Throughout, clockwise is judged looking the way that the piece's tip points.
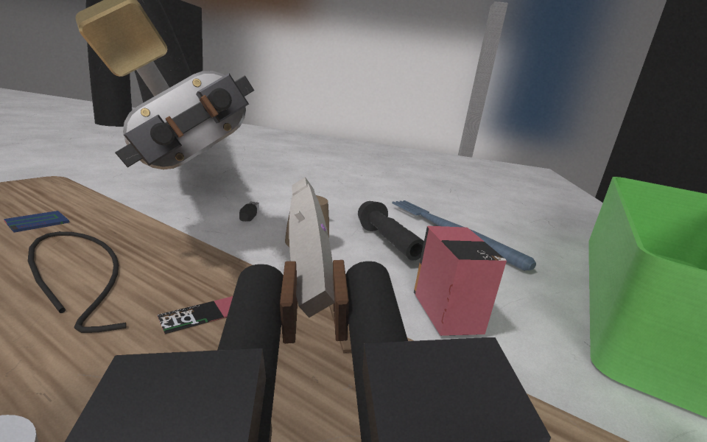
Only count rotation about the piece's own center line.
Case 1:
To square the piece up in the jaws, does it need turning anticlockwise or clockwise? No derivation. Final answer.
Clockwise
